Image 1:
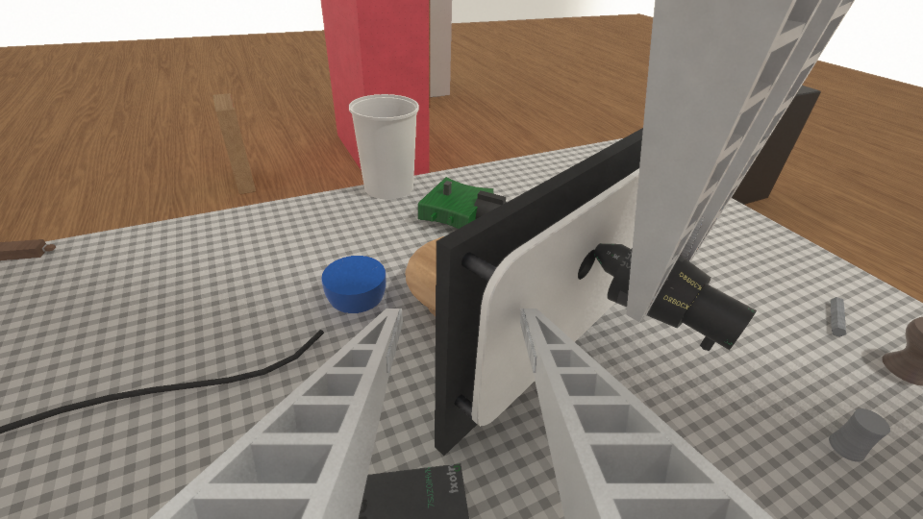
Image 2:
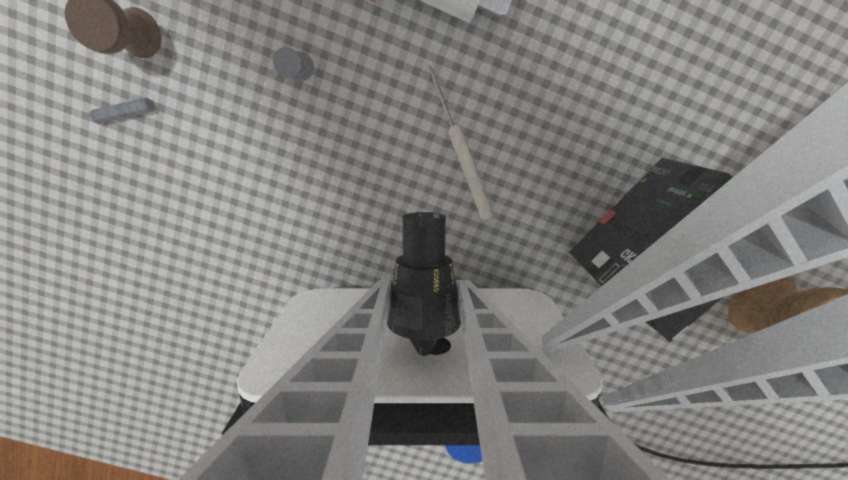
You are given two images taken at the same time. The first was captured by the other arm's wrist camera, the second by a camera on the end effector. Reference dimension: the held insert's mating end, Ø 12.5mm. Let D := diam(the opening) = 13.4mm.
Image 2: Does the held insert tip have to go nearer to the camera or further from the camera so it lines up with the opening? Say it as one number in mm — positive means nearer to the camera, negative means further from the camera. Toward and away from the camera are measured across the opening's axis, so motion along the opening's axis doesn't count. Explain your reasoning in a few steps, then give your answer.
Image 2: tip at x=423, y=352, opening at x=435, y=345
Image 1: tip at x=597, y=248, opening at x=587, y=264
Let g be the gap along the axis, d the offset away from image 2's camera, and s the offset to the right in image 2
s ≈ -4.8 mm
In image 2 it looks -3.0 mm out along the axis: 0.81 g + 0.58 d + 0.01 s = -3.0
In image 1 it looks -7.4 mm across the axis (down is positive): 0.8 d + 0.6 s = -7.4
Solving: g = 0.4 mm, d = -5.6 mm
Answer: -5.6

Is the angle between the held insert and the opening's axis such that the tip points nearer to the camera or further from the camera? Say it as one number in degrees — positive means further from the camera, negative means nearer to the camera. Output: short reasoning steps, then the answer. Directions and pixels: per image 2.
Tip at x=423, y=352
50 mm back along its center line: x=424, y=235
If it were straight, that would be at x=423, y=238
The difference has a component of 3.2 px further from the camera
At about 0.9 px/mm, that's 3.2 / 0.9 = 3.6 mm
Its tail end leans asin(3.6 / 50) = 4° that way, so its tip points nearer to the camera
Answer: -4

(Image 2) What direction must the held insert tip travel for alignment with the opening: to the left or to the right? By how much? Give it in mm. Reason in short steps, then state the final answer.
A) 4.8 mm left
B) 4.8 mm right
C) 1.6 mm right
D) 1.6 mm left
Tip at x=423, y=352, opening at x=435, y=345
Gap along the axis ≈ 0.3 mm
Pushed straight in, it lands at x=423, y=353
Its miss has a component of 11.5 px to the left
Scale that way ≈ 2.39 px/mm
Offset = 11.5 / 2.39 = 4.8 mm
Answer: B

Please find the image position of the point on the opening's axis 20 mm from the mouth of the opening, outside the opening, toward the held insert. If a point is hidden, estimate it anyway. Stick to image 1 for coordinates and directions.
x=633, y=288

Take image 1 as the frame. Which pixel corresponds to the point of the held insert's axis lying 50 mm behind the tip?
x=721, y=318

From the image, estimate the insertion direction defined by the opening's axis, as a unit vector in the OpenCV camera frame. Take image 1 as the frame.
[-0.73, -0.44, 0.53]

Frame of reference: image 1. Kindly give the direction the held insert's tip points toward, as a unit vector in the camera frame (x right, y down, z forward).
[-0.72, -0.49, 0.49]

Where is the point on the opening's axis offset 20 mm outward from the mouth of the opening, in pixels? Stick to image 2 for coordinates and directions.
x=436, y=303

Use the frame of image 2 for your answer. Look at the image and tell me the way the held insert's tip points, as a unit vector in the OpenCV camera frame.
[0.00, 0.96, 0.27]

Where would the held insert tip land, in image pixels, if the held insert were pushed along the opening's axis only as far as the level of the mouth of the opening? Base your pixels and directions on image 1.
x=596, y=248

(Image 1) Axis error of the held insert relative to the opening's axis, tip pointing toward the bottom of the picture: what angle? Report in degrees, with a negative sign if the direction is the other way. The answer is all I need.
-3

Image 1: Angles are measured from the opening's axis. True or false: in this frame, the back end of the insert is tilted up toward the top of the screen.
False
